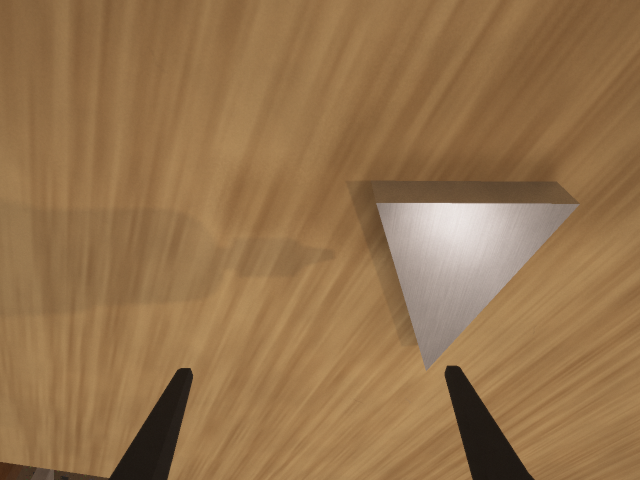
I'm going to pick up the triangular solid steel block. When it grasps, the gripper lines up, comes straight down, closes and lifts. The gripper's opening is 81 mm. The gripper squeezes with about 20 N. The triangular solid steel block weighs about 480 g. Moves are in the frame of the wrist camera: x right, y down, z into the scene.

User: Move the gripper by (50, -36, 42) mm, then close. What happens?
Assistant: It's held firmly, and lifts cleanly.

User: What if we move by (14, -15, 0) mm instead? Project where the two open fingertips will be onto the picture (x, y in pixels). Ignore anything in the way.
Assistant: (236, 324) and (489, 322)

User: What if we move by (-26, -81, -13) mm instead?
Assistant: (84, 102) and (368, 100)

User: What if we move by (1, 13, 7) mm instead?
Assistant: (201, 402) and (441, 399)

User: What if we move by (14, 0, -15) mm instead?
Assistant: (223, 390) and (512, 387)

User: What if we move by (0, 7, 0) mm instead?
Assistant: (191, 392) and (445, 390)
